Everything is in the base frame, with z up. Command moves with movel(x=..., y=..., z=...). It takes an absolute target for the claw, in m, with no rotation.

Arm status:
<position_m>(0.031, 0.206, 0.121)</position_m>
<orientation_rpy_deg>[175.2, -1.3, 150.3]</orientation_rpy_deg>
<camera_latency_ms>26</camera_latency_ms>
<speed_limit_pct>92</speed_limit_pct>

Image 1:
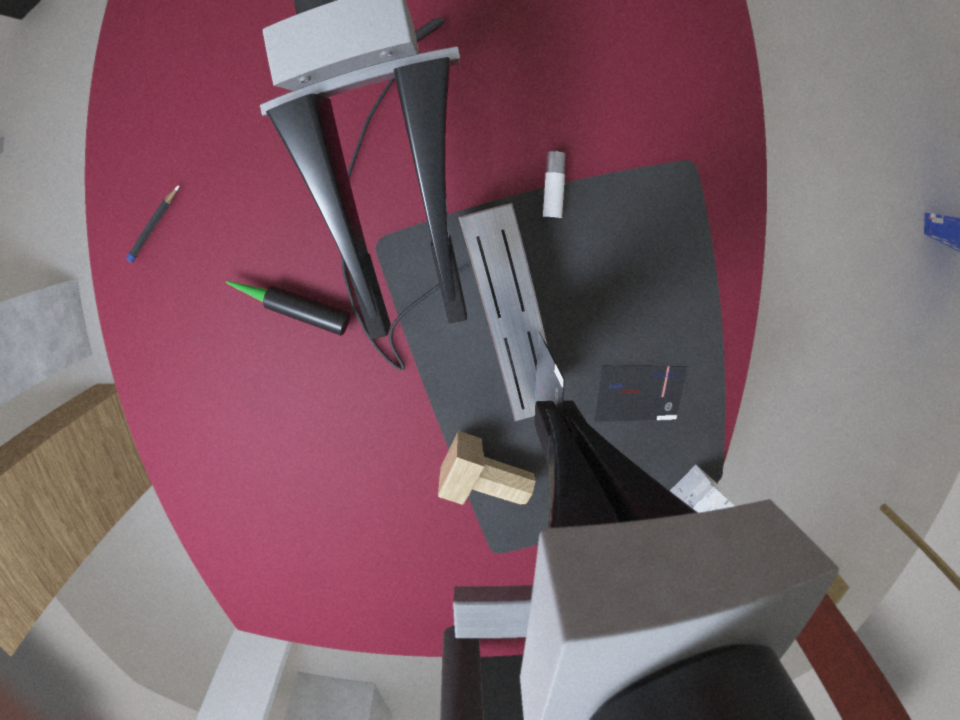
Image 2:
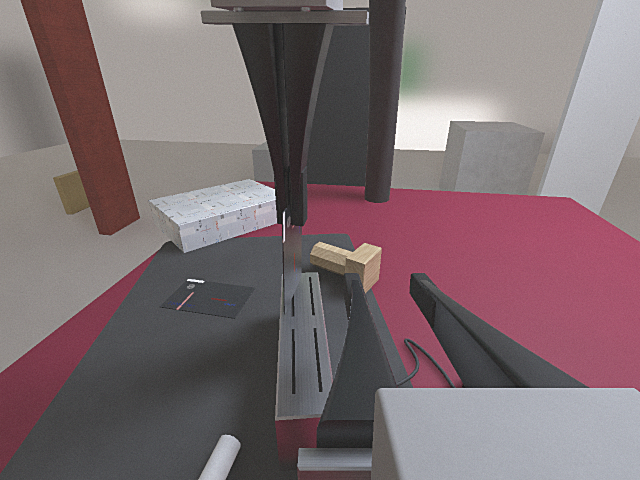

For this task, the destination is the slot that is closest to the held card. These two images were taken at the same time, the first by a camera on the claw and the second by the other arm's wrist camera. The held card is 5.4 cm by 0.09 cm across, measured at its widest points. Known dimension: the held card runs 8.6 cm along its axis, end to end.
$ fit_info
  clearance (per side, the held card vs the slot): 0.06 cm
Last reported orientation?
[175.2, -1.3, 150.3]

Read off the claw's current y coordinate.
0.206 m
